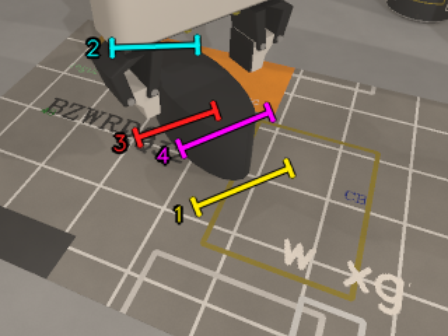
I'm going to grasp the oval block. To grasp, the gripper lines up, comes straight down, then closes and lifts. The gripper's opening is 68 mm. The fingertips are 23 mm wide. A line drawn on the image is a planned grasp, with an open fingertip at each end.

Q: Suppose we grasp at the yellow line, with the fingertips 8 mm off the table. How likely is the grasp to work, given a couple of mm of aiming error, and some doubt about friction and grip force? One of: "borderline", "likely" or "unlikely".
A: unlikely
